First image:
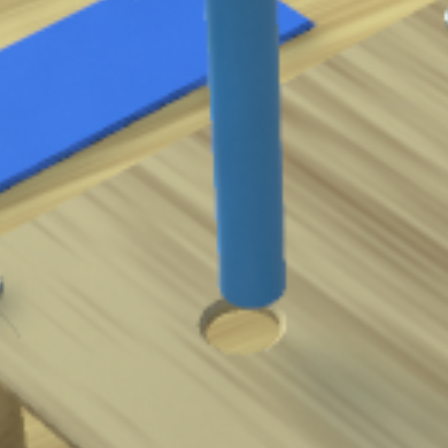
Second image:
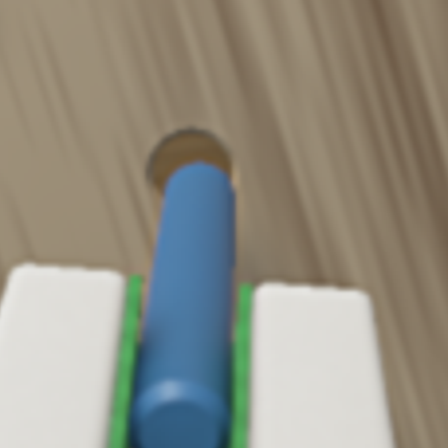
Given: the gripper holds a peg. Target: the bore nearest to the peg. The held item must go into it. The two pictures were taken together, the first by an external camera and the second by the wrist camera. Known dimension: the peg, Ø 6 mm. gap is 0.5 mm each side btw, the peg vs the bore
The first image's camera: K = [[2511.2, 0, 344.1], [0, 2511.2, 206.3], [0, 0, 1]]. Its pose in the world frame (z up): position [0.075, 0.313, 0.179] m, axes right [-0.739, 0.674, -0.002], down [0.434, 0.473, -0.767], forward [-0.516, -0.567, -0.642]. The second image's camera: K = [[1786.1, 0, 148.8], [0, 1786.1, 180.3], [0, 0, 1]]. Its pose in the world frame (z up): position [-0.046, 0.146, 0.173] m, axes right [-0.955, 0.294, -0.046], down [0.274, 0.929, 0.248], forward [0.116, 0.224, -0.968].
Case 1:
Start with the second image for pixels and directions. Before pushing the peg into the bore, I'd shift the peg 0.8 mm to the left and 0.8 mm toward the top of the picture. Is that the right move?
Yes. It's already straight, so go ahead.
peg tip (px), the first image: (253, 292)
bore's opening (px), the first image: (242, 323)
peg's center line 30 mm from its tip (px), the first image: (242, 22)
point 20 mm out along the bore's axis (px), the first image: (236, 153)
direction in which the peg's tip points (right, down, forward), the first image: [0.01, 0.77, 0.64]
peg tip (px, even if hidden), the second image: (200, 195)
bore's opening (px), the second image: (192, 173)
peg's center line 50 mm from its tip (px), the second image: (180, 416)
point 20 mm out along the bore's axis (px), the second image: (186, 238)
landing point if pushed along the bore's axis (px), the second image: (201, 183)
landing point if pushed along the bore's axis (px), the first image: (254, 327)
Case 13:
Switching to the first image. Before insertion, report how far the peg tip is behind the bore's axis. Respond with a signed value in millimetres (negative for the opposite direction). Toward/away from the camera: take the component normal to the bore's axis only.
-0.5
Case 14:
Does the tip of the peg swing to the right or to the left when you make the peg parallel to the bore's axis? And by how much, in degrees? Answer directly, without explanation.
0°
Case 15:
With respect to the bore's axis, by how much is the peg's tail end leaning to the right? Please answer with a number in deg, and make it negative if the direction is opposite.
0
